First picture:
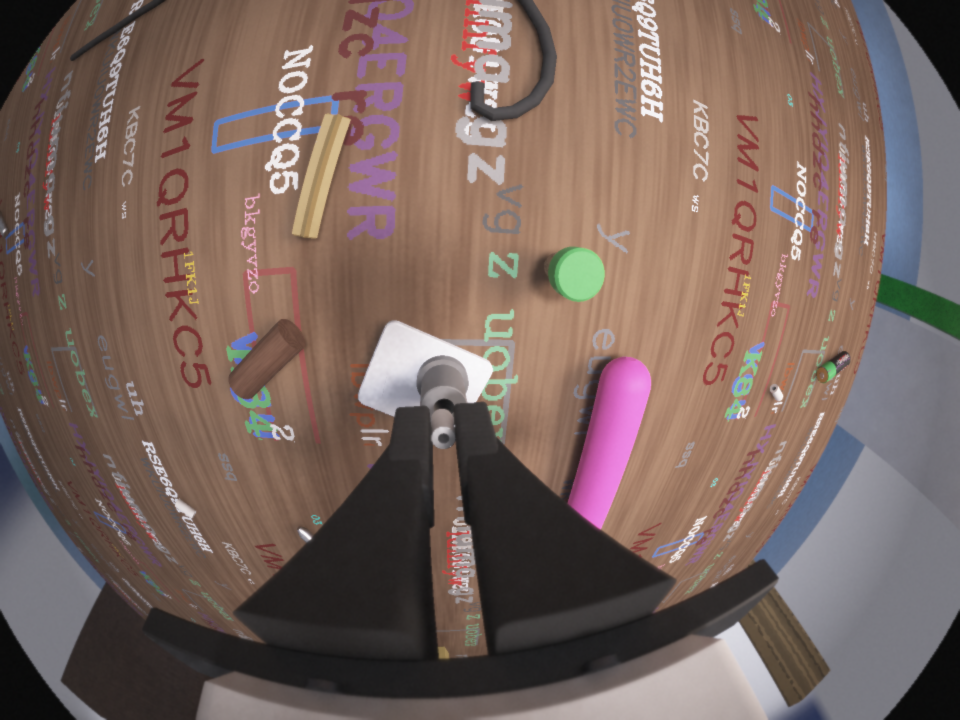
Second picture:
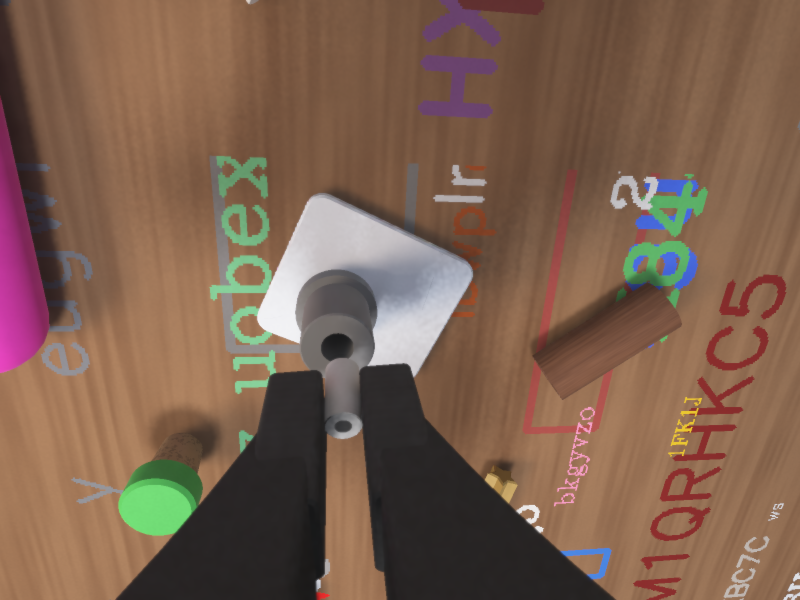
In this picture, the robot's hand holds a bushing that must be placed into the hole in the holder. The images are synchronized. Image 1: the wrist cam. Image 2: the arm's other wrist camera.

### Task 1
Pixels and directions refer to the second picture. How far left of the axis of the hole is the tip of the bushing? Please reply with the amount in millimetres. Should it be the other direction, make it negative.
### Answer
-0.9

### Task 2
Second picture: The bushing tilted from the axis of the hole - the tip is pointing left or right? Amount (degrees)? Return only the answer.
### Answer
1° right

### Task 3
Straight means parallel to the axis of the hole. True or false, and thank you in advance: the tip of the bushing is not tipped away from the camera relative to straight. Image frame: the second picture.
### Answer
True

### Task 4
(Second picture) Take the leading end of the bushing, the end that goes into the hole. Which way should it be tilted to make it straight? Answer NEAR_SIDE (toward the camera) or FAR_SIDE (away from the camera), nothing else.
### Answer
FAR_SIDE

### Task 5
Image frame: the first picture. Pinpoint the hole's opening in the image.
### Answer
[444, 407]

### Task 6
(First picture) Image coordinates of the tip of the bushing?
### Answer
[441, 418]

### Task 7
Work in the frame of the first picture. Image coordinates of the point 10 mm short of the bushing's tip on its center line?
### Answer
[443, 431]

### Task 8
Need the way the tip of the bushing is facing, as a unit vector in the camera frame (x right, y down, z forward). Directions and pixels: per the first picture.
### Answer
[-0.14, -0.19, 0.97]

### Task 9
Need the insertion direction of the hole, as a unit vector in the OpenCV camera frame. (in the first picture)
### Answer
[-0.12, -0.38, 0.92]

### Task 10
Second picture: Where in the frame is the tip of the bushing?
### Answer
[342, 370]

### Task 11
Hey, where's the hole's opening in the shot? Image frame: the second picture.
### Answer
[337, 348]

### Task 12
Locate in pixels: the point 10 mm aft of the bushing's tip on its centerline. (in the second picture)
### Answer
[342, 406]

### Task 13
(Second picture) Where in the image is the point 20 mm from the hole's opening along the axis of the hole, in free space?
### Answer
[338, 400]

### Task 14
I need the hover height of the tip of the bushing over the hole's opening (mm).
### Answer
8.3

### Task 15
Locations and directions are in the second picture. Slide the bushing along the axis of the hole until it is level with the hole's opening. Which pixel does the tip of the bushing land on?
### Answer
[341, 351]

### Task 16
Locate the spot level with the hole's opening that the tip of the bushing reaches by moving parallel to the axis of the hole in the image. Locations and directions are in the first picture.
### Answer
[441, 405]

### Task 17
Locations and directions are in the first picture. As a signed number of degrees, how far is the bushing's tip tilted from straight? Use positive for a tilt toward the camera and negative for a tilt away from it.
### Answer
-11°

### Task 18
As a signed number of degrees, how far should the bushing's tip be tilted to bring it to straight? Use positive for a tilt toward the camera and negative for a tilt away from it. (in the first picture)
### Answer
+11°

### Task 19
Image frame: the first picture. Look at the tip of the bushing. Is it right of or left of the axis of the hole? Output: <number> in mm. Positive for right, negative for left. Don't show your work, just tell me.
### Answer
-0.9
